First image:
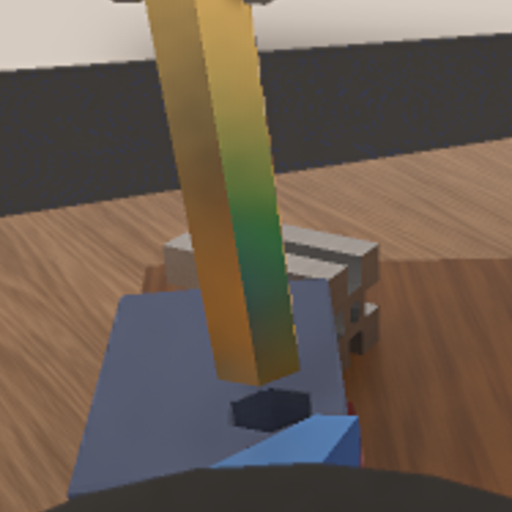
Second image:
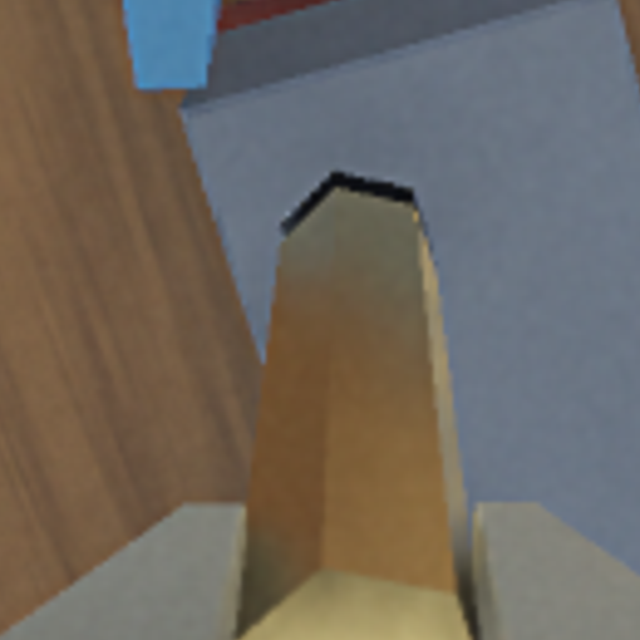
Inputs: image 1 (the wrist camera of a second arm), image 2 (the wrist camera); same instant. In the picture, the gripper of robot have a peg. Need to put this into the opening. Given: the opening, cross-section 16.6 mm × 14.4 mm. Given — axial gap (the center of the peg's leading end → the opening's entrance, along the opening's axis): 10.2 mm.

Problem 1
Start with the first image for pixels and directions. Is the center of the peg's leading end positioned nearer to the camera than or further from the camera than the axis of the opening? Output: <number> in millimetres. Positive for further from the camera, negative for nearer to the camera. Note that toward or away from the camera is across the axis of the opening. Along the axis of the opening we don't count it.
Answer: -2

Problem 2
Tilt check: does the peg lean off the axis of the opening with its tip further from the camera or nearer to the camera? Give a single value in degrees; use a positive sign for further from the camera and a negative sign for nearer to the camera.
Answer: 0

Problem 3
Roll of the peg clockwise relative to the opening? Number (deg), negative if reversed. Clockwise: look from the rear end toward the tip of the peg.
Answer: 0

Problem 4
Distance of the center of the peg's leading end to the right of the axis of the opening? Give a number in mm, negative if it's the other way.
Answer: -1

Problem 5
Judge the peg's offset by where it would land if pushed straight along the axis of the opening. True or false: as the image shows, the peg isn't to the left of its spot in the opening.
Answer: False
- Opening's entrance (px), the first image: (270, 408)
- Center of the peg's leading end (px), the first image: (259, 364)
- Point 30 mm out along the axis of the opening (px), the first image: (245, 254)
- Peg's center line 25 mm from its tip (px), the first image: (236, 228)
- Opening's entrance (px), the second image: (357, 244)
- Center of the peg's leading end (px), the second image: (358, 261)
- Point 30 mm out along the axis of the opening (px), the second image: (357, 356)
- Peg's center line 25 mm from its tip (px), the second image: (359, 361)
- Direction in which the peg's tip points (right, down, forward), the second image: [0.01, -0.17, 0.99]
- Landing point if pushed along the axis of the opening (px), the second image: (358, 228)
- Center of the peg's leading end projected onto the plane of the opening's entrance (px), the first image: (267, 413)

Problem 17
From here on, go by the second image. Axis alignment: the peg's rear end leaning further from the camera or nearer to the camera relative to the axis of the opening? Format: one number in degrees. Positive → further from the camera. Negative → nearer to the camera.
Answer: 0
